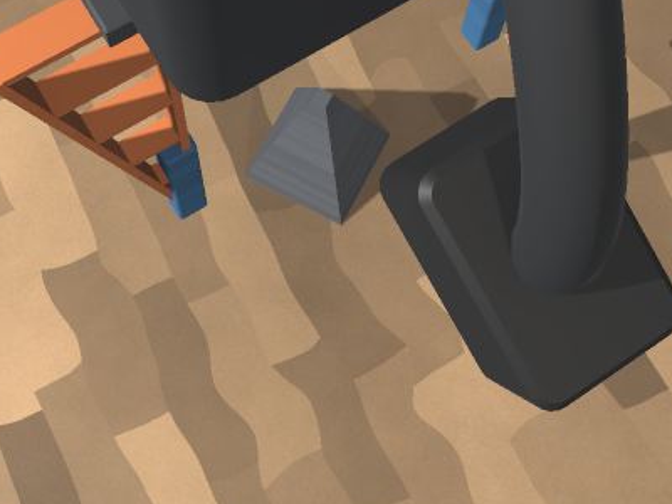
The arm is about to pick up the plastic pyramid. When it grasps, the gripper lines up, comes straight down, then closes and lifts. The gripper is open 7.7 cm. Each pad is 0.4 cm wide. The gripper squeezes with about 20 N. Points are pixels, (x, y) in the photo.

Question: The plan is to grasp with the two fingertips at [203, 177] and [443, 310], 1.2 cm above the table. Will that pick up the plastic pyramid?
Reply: No
